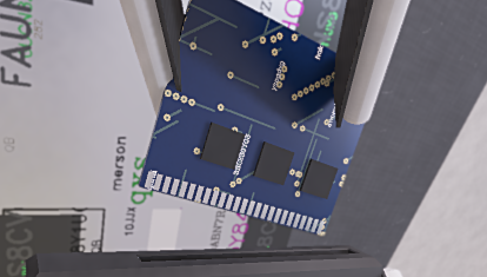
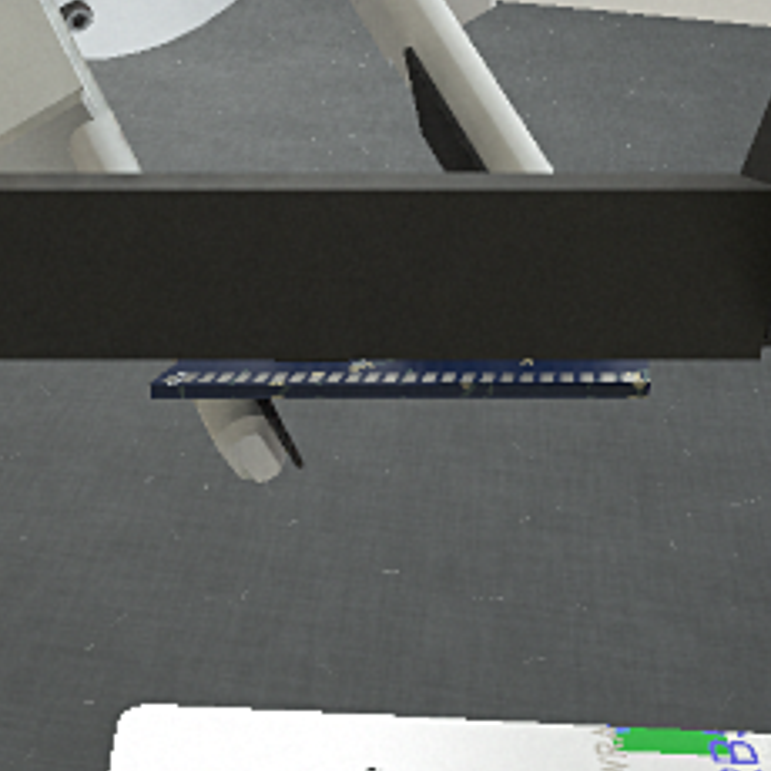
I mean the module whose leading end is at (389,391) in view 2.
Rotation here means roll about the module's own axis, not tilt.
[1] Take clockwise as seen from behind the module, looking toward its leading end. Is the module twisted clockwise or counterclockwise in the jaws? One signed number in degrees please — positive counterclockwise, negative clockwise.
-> +26
